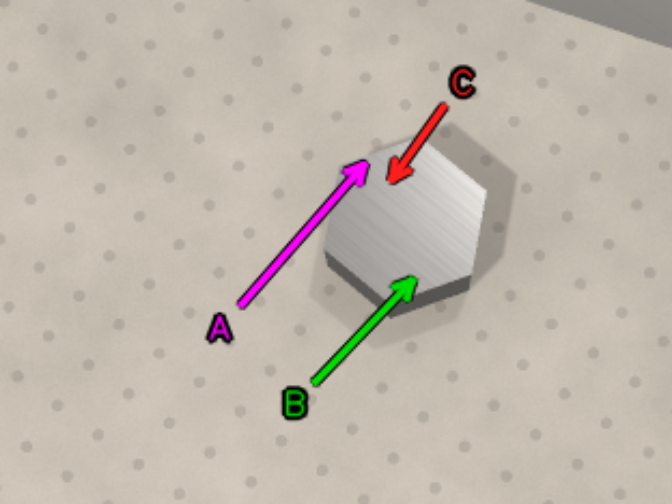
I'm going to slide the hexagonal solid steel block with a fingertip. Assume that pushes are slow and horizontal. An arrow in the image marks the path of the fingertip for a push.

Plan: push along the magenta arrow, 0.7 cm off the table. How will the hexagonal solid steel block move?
It slides, and turns clockwise by about 25° (seen from above).
